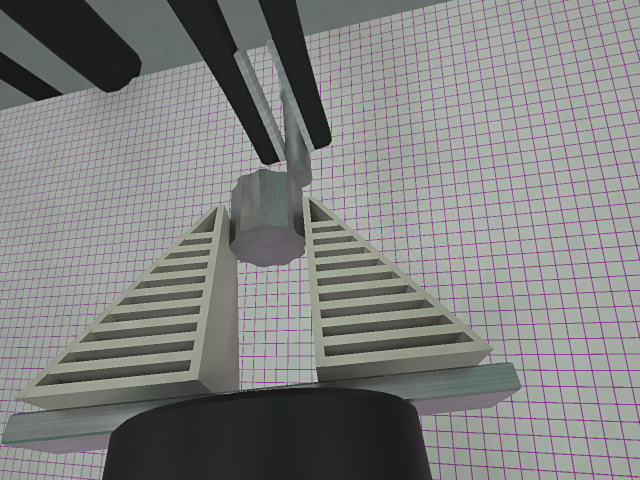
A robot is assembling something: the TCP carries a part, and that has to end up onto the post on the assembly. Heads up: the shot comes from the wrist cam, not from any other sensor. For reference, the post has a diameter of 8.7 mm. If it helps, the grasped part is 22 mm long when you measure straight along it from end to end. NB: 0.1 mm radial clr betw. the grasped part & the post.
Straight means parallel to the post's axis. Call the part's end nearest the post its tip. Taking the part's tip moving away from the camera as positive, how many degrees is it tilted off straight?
-2°
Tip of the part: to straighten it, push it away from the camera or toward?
Away
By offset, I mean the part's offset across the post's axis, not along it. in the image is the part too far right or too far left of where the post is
too far left
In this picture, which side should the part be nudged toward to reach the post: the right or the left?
It should be nudged toward the right.
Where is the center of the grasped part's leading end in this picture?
(267, 193)
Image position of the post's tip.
(299, 178)
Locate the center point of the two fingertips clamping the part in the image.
(267, 219)
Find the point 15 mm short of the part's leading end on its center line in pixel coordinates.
(268, 229)
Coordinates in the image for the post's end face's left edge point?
(287, 179)
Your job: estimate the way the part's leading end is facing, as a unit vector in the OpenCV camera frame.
[-0.09, -0.82, 0.56]
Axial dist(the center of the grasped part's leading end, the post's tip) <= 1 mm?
no
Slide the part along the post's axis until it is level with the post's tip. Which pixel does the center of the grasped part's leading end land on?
(267, 179)
